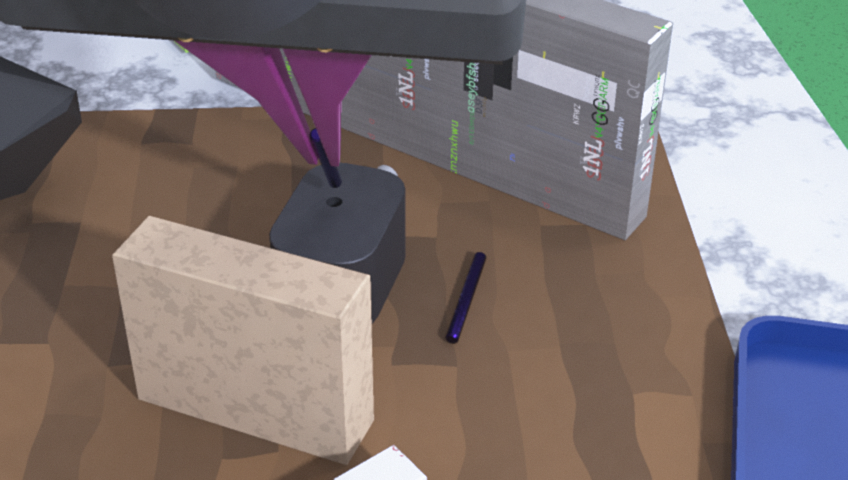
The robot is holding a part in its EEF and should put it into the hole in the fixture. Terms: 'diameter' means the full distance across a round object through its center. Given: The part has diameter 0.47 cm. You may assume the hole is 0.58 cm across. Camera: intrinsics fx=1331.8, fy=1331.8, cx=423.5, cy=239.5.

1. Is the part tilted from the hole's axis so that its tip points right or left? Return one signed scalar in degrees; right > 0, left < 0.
6
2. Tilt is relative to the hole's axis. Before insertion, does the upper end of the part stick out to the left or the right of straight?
left
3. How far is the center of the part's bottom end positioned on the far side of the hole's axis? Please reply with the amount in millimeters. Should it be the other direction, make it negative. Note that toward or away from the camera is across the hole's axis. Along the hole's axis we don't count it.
1.3
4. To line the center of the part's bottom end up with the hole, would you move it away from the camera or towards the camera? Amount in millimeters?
1.3 mm towards
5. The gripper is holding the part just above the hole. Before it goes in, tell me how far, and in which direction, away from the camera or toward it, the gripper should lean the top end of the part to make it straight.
34 degrees, away from the camera
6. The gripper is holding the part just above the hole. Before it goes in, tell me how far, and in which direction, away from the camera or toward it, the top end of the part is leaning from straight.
34 degrees, toward the camera
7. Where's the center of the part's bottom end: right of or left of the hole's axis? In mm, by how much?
0.7 mm right
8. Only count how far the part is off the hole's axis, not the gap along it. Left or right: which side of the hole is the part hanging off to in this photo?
right
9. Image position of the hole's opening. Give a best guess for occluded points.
(334, 201)
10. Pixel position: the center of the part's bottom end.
(335, 182)
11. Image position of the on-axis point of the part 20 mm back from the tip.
(327, 162)
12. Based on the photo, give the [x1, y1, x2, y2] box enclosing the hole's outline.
[325, 196, 342, 207]
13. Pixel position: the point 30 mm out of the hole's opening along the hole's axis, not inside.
(331, 130)
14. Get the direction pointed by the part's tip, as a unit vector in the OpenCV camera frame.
[0.06, 0.28, 0.96]
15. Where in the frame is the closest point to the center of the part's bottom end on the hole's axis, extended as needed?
(333, 184)
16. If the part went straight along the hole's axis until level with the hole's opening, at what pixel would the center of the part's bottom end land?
(336, 199)
